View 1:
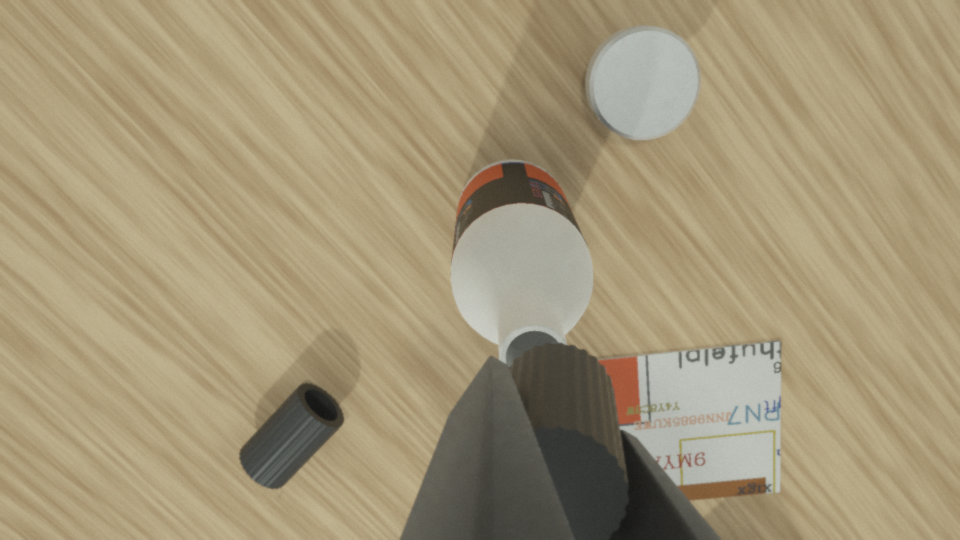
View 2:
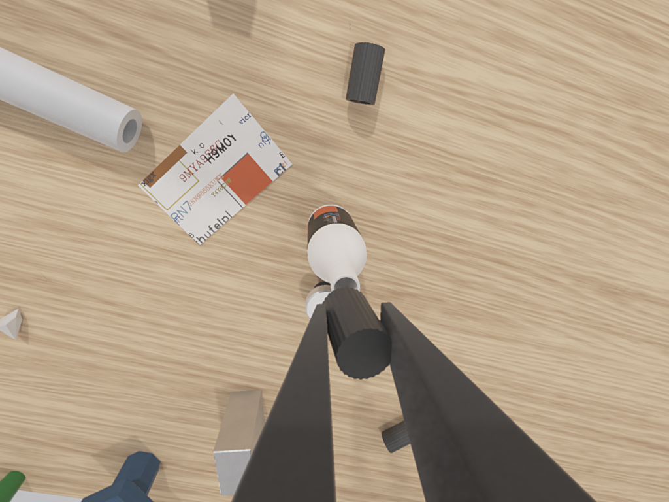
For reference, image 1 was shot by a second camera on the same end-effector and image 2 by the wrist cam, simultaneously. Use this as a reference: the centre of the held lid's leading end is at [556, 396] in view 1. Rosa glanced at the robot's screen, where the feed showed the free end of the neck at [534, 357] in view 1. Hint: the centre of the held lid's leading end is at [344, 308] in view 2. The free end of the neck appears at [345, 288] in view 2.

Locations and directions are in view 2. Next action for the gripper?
Tilt the held lid's rear end 7° left, pivoting on its leading end. Move the held lid 2.4 mm right and 0.9 mm towards the camera. Then guide it straight on.
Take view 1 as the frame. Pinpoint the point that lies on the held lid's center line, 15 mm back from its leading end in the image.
[555, 440]
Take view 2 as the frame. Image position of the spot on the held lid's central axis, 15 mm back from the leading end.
[354, 329]
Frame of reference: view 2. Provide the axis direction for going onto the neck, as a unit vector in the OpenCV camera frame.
[-0.06, -0.33, 0.94]
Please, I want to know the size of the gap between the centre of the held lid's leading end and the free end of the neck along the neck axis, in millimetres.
14.6
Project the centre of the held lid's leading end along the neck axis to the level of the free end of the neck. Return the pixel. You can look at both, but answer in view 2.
[340, 291]
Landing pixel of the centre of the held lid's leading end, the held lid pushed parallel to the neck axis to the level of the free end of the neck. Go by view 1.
[549, 357]
